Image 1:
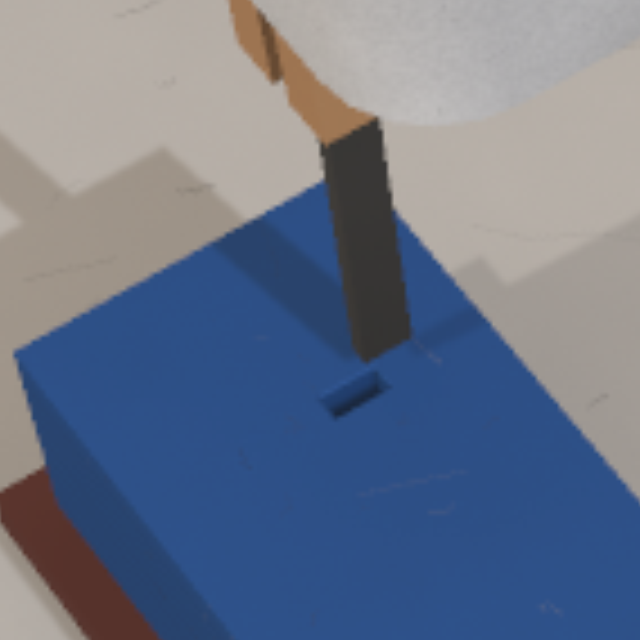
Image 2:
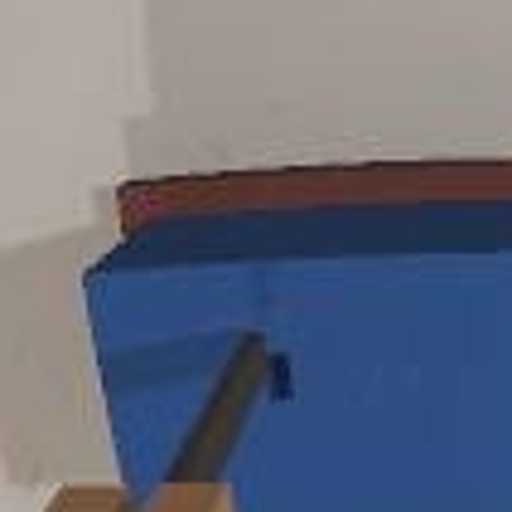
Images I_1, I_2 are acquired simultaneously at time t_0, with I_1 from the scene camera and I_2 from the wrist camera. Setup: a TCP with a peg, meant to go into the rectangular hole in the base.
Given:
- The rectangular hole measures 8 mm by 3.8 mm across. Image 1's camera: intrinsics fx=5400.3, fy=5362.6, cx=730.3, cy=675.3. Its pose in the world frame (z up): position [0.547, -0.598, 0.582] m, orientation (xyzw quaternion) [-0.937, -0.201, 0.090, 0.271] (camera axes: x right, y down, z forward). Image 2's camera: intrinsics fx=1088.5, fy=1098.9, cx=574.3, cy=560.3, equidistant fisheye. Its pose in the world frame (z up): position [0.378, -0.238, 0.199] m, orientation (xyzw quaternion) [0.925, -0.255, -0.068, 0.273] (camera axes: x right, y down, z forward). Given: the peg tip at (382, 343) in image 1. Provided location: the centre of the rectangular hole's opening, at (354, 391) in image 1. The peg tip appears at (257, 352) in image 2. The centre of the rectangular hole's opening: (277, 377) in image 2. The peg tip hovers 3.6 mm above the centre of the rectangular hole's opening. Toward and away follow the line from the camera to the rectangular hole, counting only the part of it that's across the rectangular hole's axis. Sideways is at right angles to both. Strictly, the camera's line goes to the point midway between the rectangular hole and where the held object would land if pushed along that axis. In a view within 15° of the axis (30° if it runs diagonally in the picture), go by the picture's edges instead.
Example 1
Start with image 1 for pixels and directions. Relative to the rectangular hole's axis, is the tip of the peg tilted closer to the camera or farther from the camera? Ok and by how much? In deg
Farther, 2°

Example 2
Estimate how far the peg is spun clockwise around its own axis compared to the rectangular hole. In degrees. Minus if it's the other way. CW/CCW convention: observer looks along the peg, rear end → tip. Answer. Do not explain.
0

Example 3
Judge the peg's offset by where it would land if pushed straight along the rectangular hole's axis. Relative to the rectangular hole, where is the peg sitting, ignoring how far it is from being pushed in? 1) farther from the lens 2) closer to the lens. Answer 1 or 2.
1

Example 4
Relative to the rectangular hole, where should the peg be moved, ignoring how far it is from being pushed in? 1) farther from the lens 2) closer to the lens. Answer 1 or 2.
2
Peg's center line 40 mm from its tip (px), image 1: (353, 153)
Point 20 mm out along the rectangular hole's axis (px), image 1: (335, 295)
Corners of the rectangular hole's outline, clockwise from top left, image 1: (319, 396), (373, 366), (390, 385), (335, 416)
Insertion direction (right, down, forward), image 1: [0.06, 0.55, 0.84]
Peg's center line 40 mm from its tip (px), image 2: (194, 474)
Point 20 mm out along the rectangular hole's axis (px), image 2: (246, 432)
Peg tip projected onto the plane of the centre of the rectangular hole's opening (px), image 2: (262, 344)
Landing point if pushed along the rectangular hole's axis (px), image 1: (386, 360)

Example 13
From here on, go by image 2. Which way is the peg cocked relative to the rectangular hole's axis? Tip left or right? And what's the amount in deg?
Left, 2°

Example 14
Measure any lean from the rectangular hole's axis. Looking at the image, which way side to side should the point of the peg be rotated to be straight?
Right
